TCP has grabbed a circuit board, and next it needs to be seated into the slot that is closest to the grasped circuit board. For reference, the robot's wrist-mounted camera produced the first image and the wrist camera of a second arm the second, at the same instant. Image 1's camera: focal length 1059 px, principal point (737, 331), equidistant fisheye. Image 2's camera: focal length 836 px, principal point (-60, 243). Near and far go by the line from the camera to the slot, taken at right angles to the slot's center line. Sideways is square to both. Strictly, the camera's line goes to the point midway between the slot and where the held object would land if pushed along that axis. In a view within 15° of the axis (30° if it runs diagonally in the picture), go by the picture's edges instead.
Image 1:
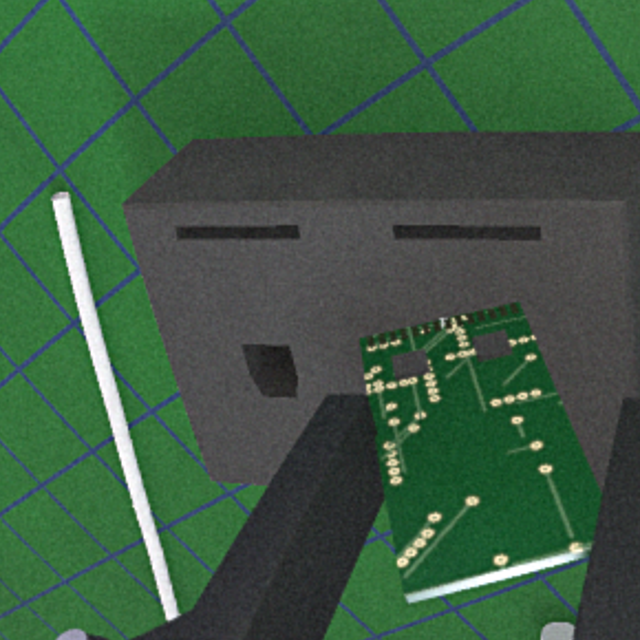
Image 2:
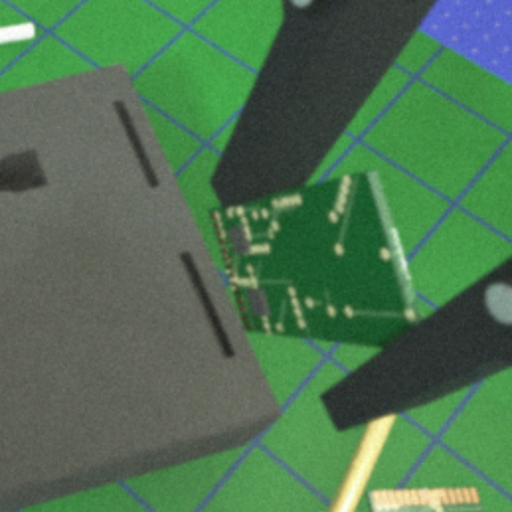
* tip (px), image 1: (439, 322)
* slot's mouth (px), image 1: (465, 232)
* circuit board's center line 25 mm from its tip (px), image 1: (462, 402)
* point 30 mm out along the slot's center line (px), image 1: (422, 313)
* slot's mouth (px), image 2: (206, 303)
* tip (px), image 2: (228, 269)
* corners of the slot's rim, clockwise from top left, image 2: (178, 253), (189, 250), (235, 355), (224, 358)
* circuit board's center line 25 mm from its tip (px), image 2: (280, 266)
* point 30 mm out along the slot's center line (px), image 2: (237, 254)
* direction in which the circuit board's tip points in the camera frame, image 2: [-0.07, 0.05, 1.00]
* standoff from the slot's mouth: 28.7 mm
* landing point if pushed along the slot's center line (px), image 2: (200, 314)
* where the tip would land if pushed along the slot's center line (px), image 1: (479, 244)

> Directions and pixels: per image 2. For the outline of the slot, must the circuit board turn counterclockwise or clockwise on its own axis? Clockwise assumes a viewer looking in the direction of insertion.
clockwise

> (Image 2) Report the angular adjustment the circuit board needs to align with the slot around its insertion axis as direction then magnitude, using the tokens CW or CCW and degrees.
CW 2

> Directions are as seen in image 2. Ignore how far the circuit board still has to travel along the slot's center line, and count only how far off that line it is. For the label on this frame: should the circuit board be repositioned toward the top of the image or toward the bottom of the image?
Top

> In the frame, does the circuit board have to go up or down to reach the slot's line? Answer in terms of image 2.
It has to go up in the frame.

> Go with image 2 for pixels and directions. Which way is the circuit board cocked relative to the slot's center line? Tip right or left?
left

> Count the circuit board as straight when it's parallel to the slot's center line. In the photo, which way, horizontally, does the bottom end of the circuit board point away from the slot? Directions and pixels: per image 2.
Left

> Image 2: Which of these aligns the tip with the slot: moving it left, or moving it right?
right

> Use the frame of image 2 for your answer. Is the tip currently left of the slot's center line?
yes

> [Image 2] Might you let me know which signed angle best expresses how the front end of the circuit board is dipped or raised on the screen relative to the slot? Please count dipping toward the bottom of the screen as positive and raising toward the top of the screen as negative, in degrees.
-23°

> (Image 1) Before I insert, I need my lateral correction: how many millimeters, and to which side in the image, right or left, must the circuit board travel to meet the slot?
3.5 mm, left

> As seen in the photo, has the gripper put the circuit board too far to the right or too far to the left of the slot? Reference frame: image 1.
It has put it too far to the right.
